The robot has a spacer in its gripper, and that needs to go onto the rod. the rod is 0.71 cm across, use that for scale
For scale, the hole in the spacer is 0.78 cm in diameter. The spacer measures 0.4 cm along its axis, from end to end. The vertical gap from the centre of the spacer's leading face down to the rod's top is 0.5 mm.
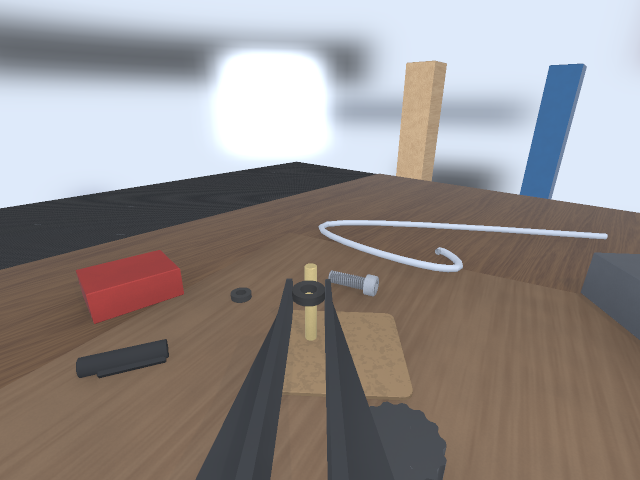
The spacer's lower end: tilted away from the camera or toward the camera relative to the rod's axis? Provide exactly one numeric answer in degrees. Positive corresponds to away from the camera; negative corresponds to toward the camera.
3.0
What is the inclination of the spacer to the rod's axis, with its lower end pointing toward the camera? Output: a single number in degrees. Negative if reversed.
-3.0
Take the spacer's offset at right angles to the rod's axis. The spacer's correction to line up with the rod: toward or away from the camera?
Away
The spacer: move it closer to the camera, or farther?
Farther
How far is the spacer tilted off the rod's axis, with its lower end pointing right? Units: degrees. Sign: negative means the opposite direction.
0.4
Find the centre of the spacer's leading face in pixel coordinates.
(308, 297)
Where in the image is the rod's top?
(310, 265)
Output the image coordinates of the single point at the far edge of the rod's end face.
(310, 263)
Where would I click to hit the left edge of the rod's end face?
(305, 265)
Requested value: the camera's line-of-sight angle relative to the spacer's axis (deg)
55.7 deg
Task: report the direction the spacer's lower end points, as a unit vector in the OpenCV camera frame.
[0.00, 0.91, 0.42]
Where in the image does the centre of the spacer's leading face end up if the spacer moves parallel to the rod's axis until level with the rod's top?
(308, 298)
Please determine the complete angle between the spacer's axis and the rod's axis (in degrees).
3.0 deg
